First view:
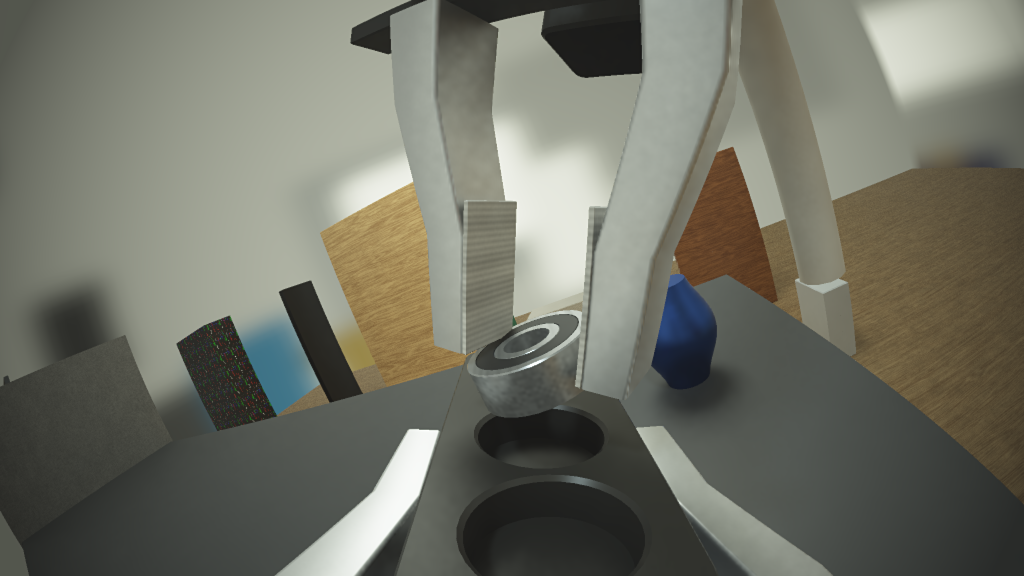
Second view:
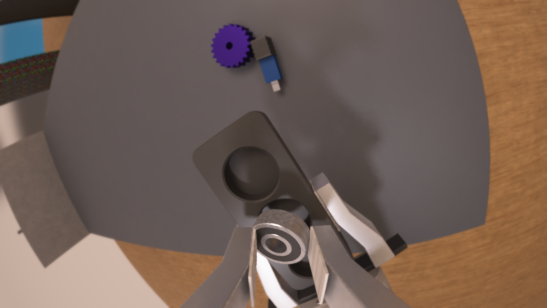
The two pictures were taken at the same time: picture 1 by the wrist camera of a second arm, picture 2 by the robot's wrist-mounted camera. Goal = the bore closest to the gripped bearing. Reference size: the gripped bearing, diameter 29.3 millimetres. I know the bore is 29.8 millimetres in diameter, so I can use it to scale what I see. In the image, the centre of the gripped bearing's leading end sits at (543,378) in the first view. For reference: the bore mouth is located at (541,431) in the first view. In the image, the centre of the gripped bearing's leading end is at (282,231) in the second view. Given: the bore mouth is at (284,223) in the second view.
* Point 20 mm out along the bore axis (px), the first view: (543,351)
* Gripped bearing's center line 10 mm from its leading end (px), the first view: (527,341)
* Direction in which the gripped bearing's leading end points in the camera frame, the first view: [0.40, 0.90, 0.19]
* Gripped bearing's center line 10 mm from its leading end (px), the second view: (276,245)
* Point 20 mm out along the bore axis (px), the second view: (284,243)
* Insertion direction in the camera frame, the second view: [0.04, -0.19, 0.98]
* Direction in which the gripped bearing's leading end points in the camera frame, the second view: [0.34, -0.43, 0.84]
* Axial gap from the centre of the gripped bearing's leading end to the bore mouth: 12 mm
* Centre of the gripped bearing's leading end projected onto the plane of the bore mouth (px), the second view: (282,219)
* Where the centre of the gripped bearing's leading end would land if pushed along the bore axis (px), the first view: (542,426)

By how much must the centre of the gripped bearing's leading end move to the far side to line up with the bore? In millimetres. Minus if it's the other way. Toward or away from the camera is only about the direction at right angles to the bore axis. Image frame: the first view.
-3

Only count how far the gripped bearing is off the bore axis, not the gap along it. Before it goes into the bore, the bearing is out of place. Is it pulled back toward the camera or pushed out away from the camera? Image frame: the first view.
Pushed out

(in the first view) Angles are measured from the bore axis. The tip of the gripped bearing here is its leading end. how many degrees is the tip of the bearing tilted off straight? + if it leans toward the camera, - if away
-5.2°

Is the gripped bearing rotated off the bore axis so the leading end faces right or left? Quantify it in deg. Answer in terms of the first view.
22.9° right

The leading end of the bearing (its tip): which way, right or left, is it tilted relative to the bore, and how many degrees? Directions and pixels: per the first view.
Right, 22.9°

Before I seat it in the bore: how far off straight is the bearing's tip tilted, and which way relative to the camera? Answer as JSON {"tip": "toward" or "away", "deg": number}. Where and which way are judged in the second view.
{"tip": "toward", "deg": 15.4}
